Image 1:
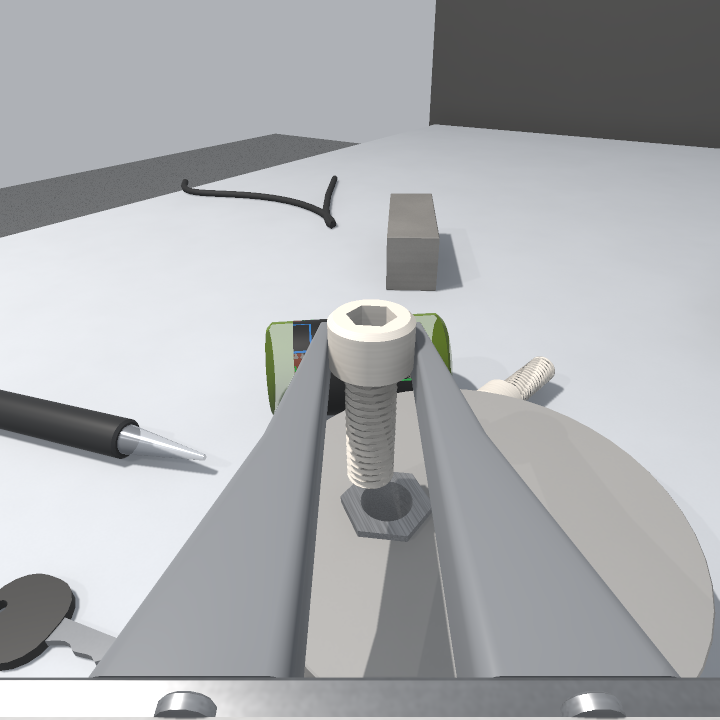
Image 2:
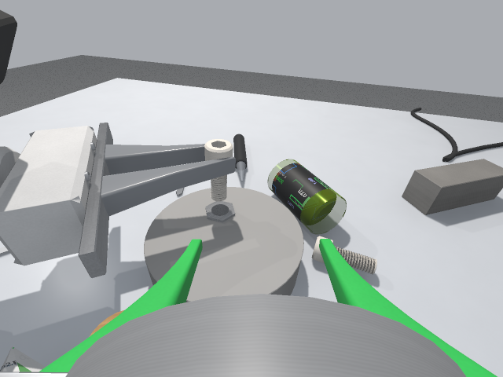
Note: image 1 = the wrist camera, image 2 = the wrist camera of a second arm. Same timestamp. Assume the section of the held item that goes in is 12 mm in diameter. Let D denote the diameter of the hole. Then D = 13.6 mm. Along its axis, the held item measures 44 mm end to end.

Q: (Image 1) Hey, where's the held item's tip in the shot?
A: (370, 473)

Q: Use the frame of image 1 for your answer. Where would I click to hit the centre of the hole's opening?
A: (386, 500)

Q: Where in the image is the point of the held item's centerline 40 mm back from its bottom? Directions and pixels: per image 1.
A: (371, 332)

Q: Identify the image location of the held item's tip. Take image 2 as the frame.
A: (219, 197)

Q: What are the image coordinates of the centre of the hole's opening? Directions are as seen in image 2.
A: (220, 209)

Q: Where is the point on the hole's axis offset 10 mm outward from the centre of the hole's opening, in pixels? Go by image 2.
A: (219, 199)

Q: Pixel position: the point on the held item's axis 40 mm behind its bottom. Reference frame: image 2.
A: (218, 149)

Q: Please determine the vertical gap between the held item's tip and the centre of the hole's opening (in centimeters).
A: 0.92 cm

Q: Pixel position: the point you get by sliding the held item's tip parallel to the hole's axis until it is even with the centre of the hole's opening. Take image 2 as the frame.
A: (219, 206)

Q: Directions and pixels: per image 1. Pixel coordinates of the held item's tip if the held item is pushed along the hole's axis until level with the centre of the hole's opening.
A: (370, 498)

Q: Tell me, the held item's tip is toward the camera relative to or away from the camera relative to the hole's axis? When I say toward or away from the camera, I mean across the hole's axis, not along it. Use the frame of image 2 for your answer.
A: Away

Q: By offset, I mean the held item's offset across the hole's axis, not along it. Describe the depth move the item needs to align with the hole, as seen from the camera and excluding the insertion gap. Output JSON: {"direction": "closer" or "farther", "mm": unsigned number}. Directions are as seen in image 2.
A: {"direction": "closer", "mm": 4.3}
